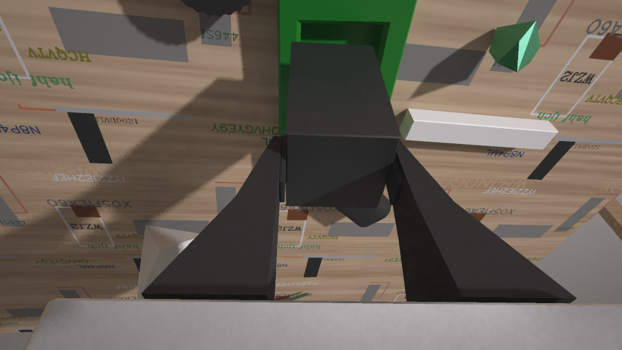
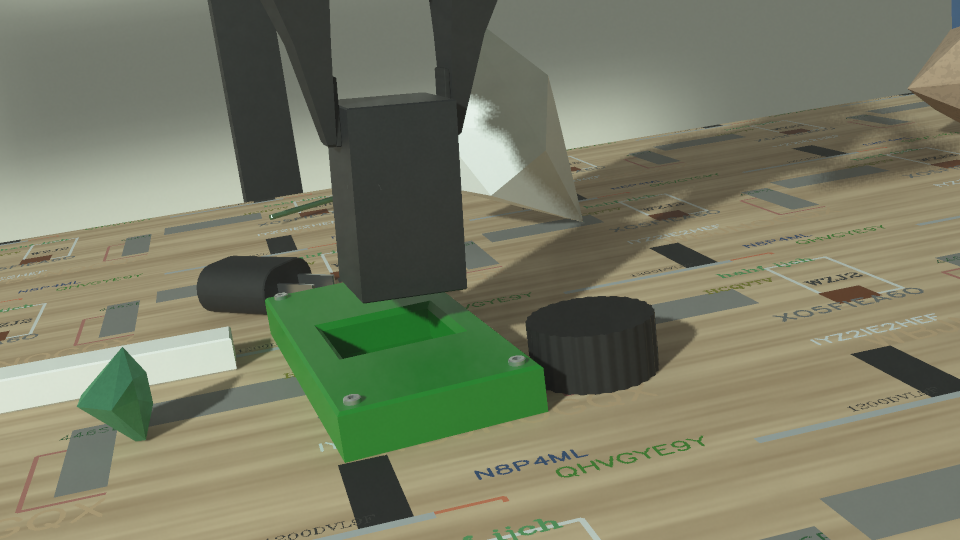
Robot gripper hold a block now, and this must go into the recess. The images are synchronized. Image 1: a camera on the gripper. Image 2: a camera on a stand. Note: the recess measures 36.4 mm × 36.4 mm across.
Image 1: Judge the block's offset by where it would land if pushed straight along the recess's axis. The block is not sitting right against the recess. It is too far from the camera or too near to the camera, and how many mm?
Too near to the camera, by 2.1 mm.
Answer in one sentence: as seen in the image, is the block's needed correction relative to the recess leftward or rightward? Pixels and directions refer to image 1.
Its needed correction is rightward.
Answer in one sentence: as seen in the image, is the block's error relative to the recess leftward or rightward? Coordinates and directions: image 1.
Its error is leftward.
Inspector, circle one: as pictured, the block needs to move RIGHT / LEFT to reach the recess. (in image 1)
Right
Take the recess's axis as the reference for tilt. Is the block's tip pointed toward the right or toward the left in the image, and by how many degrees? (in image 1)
Toward the right, 4°
